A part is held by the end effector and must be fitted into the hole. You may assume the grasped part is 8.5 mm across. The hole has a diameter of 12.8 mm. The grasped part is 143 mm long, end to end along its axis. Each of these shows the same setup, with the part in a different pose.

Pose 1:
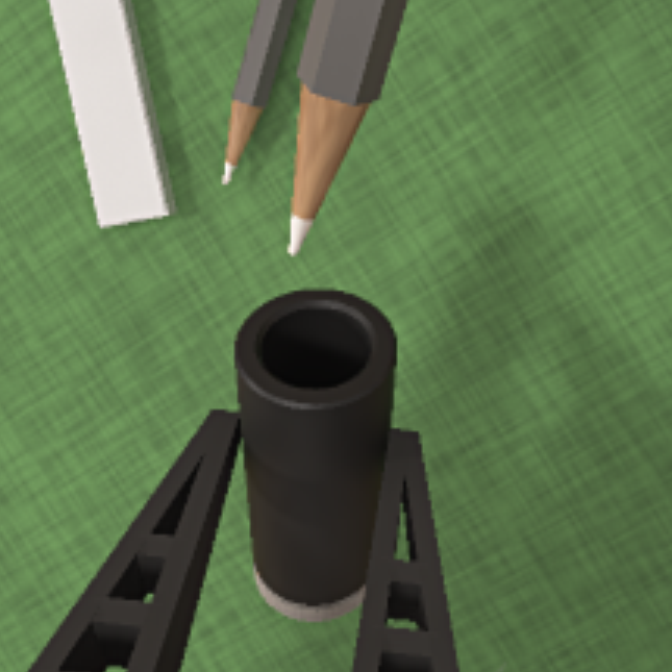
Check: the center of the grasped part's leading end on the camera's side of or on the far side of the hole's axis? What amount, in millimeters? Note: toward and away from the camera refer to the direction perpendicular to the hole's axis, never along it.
2 mm to the far side
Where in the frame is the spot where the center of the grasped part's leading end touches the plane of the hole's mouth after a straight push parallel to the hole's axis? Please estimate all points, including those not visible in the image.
(295, 328)
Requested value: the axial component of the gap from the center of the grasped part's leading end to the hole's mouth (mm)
12

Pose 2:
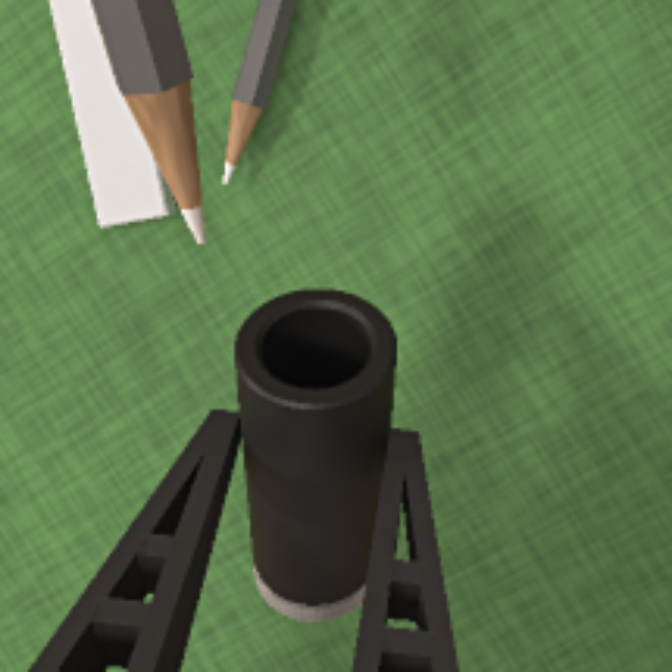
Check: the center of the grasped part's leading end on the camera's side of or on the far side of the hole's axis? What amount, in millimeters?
10 mm to the far side
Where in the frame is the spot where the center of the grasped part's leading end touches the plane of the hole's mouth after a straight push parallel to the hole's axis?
(207, 291)
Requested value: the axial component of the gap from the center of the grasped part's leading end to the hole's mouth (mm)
8

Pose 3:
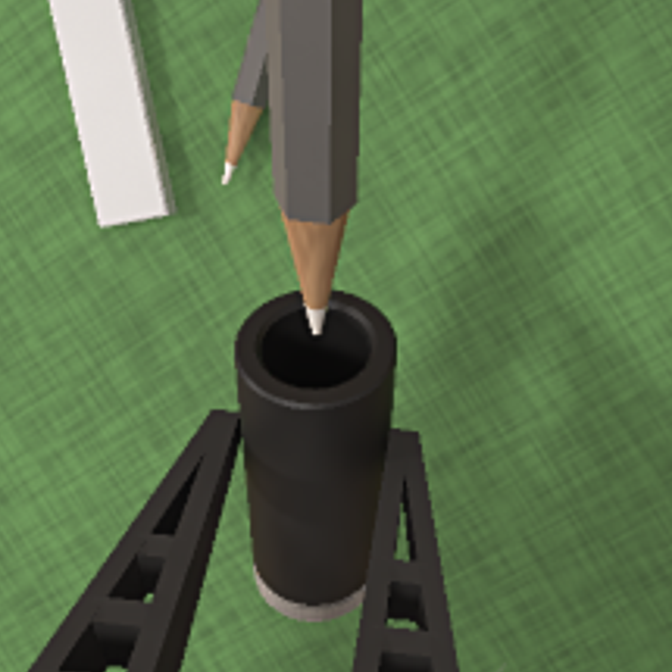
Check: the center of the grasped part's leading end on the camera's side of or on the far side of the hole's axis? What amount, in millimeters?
0 mm
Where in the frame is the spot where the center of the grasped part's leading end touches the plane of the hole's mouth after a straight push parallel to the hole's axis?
(316, 342)
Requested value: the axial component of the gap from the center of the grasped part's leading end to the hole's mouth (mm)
2

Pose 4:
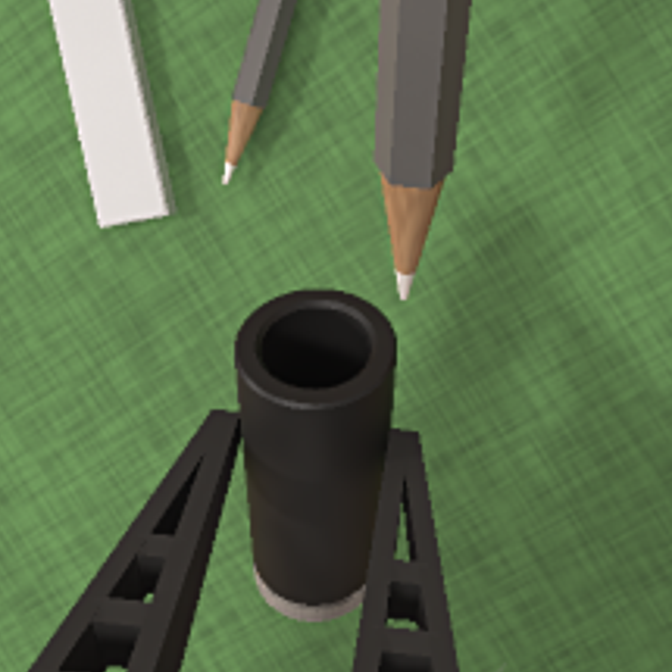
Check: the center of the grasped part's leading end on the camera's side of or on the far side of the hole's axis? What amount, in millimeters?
6 mm to the far side
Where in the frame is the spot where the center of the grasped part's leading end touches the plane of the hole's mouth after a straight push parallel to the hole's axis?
(402, 310)
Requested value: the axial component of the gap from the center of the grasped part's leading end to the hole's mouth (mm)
2

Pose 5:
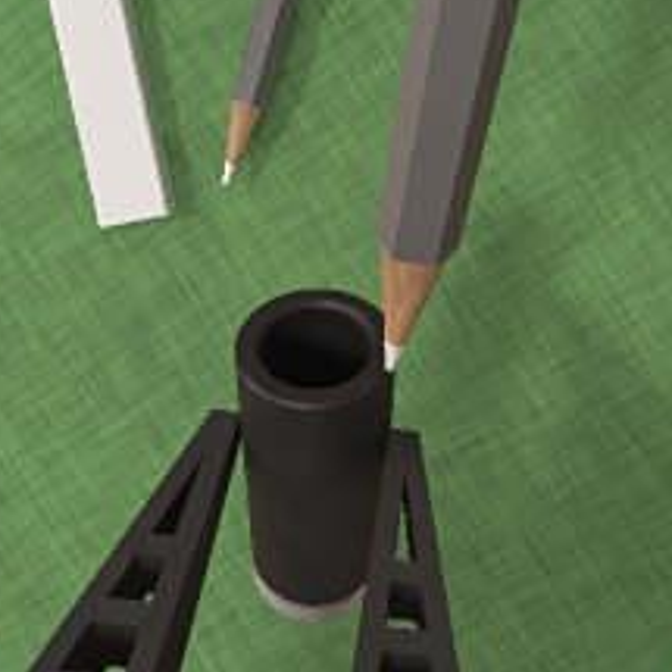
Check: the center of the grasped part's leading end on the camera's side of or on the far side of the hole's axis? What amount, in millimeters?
4 mm to the camera's side
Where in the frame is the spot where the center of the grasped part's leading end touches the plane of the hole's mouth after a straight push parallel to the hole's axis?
(389, 371)
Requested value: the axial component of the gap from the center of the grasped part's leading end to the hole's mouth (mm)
1

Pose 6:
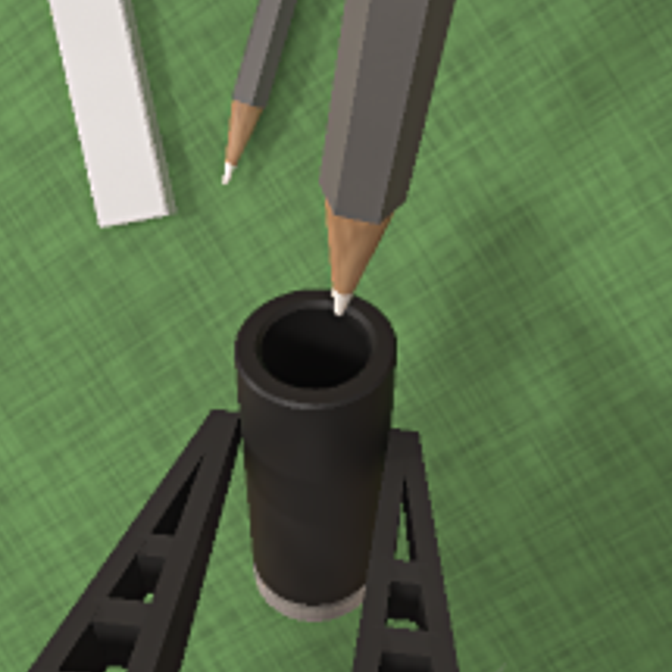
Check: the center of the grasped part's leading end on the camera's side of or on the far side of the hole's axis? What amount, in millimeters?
1 mm to the camera's side
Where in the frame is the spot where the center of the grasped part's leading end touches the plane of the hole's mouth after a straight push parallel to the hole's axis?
(338, 349)
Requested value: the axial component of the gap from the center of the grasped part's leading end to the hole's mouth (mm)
6

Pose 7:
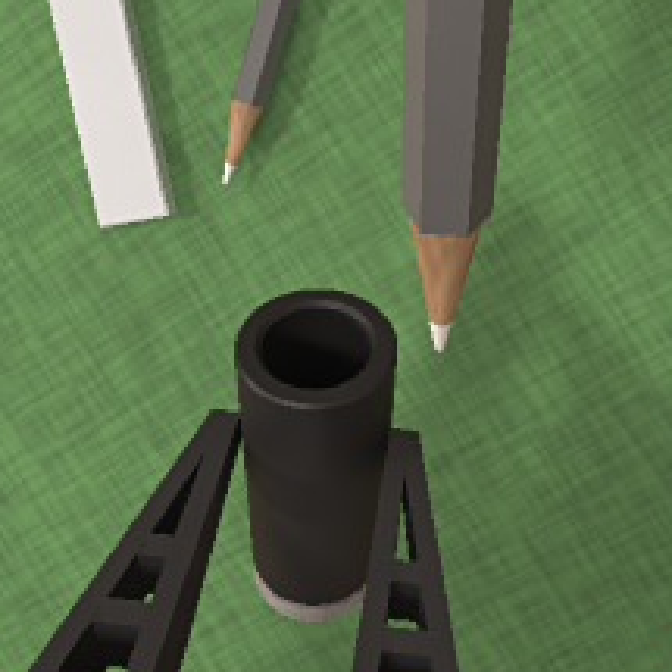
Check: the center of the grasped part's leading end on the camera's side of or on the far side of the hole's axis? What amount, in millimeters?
7 mm to the camera's side
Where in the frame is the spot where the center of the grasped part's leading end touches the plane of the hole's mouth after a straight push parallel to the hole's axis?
(434, 391)
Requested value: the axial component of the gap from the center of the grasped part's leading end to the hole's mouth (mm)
7

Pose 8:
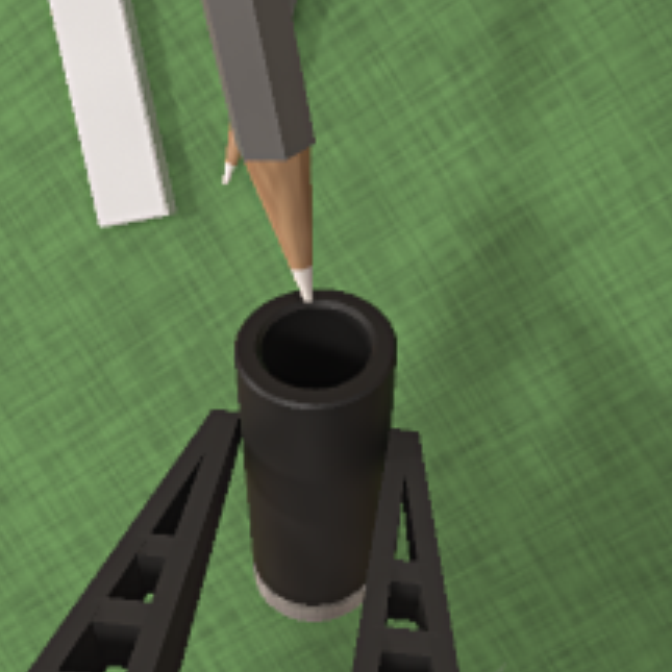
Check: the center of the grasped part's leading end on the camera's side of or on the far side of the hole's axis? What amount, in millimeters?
2 mm to the far side
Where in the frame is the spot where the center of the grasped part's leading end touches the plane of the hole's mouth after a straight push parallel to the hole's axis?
(309, 332)
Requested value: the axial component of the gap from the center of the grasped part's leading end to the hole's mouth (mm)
5
